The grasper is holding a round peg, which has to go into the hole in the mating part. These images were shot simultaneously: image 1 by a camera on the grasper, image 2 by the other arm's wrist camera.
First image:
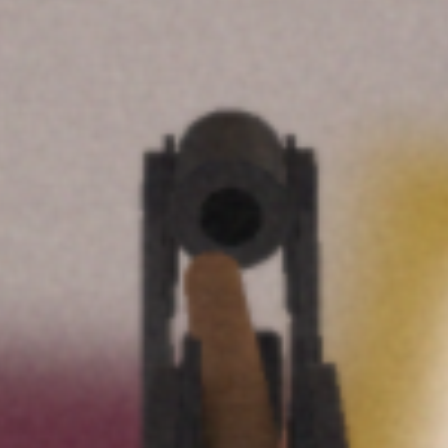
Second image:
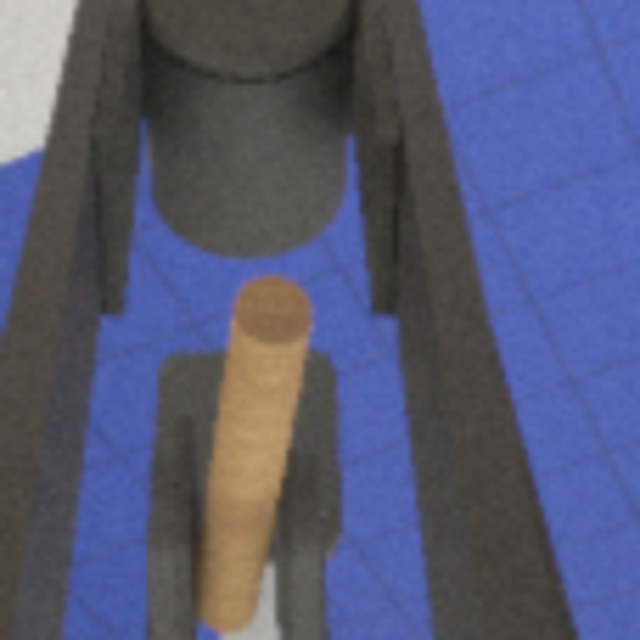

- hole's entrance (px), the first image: (230, 217)
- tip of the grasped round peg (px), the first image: (212, 278)
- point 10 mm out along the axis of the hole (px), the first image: (230, 242)
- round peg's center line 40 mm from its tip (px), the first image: (237, 424)
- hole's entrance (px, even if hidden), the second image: (247, 178)
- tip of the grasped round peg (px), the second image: (273, 309)
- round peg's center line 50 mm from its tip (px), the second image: (234, 542)
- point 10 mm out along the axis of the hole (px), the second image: (247, 239)
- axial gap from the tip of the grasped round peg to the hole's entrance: 20.7 mm
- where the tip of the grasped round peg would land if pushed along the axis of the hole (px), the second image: (275, 187)
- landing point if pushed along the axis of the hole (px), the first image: (213, 223)
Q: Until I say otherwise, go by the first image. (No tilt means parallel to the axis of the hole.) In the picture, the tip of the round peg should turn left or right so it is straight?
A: right
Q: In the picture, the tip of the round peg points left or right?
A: left
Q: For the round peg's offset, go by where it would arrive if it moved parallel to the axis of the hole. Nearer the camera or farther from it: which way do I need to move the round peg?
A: Nearer the camera.
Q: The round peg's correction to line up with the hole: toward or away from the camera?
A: Toward
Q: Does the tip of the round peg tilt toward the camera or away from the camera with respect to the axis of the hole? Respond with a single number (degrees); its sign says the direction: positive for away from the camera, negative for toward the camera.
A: 0
